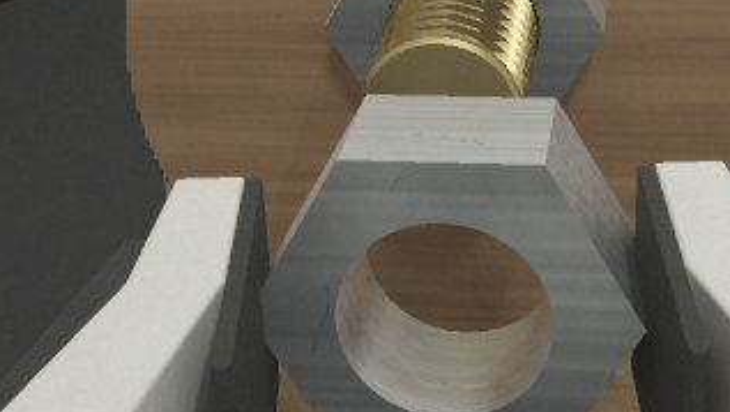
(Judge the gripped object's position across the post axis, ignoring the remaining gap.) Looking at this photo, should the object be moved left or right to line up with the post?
It should be moved left.

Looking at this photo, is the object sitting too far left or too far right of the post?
It's sitting too far right.

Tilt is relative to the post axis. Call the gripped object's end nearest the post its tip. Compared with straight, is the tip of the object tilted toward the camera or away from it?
The tip is tilted 3° away from the camera.

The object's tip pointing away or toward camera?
away

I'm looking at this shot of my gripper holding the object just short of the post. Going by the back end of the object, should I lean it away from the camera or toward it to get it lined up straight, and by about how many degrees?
Away from the camera, 3°

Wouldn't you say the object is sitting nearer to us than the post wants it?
Yes

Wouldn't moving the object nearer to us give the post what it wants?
No
